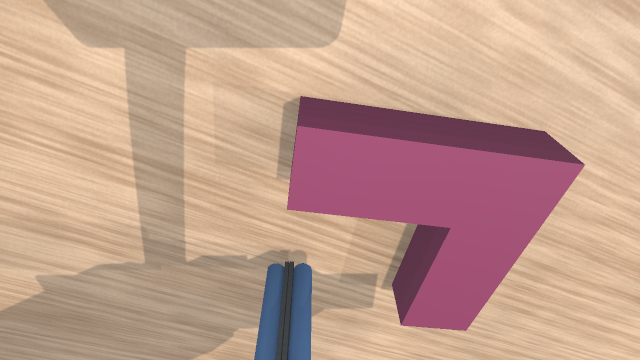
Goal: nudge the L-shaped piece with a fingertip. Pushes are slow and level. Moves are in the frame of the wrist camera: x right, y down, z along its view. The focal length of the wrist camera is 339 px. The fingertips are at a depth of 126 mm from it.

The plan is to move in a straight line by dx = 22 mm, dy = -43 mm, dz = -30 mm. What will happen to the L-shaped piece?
It slides, and turns clockwise by about 25° (seen from above).

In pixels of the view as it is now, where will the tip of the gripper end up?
(357, 148)

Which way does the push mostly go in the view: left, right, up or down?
up

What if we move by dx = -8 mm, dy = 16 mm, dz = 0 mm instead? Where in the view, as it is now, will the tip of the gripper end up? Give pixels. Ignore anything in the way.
(268, 316)
